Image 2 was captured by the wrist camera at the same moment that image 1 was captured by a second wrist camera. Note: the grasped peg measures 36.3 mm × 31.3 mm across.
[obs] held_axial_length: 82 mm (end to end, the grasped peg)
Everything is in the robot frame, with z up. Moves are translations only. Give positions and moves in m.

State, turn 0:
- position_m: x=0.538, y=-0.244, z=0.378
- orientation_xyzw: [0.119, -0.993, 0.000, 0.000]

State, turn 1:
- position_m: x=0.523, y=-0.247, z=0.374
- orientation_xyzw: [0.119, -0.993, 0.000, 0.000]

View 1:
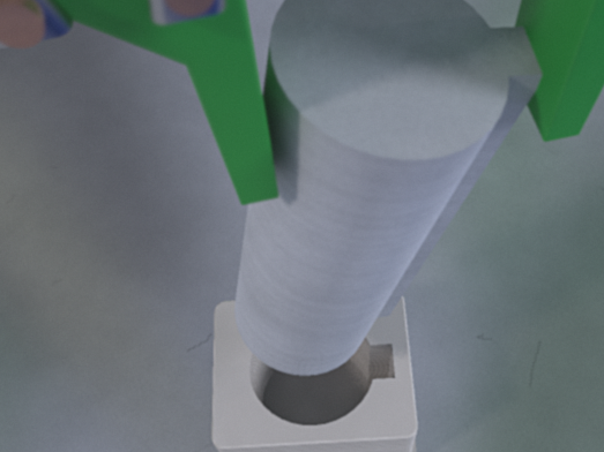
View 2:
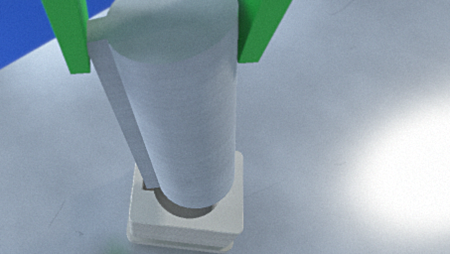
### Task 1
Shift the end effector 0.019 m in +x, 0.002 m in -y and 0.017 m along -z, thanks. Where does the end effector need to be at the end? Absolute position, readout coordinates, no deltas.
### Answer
x=0.542, y=-0.249, z=0.357
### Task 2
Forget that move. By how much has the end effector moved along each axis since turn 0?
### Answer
x=-0.015, y=-0.003, z=-0.004
